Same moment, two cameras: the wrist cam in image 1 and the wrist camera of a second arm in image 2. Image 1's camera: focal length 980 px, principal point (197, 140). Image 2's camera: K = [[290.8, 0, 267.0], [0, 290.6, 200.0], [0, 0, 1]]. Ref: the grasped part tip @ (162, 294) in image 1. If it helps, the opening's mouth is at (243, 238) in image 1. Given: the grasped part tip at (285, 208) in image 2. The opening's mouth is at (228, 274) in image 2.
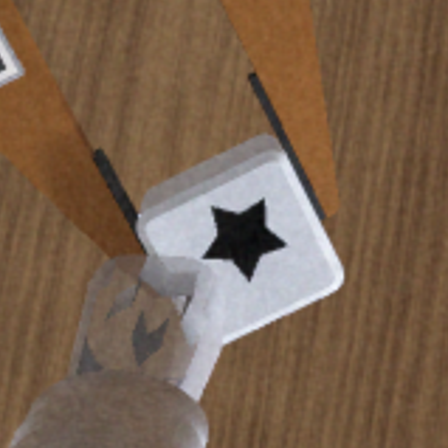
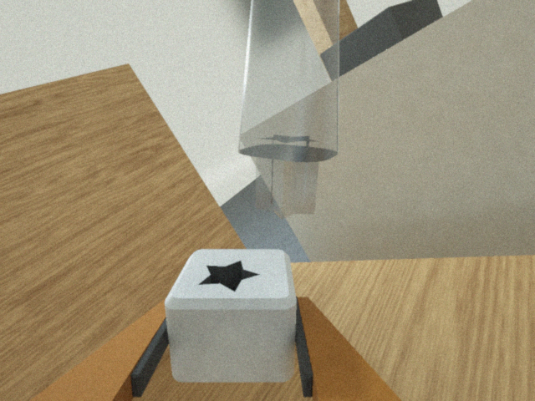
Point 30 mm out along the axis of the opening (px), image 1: (252, 284)
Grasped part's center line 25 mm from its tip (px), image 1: (147, 337)
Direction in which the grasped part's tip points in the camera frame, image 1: [0.05, -0.10, 0.99]
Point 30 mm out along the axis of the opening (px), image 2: (223, 166)
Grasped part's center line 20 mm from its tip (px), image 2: (289, 126)
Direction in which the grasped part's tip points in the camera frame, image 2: [-0.02, 0.94, 0.34]
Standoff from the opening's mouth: 19.8 mm
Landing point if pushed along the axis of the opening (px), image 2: (284, 278)
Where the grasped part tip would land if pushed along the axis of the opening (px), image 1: (166, 262)
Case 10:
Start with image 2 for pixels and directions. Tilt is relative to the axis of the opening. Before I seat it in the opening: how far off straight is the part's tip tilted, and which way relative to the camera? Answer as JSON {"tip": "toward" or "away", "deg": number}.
{"tip": "away", "deg": 4}
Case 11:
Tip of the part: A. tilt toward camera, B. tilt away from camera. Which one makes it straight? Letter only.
A
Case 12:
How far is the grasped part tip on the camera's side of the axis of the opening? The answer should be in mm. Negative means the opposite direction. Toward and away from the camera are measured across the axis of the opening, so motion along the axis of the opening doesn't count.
+3.0
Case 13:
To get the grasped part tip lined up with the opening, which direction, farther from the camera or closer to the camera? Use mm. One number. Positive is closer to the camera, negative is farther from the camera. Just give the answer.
-3.0
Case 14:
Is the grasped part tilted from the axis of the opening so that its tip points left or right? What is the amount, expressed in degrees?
1 degree left
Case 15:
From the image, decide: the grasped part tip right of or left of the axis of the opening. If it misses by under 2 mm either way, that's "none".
Right
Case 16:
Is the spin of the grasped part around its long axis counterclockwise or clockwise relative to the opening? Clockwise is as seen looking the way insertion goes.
Clockwise
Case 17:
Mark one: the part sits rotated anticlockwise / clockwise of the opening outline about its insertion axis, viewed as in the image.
clockwise
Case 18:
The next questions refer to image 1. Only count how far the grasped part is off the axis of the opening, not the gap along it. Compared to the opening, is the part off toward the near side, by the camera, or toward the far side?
Toward the far side, 4.3 mm.
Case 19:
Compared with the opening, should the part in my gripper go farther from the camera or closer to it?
It should go closer to the camera.
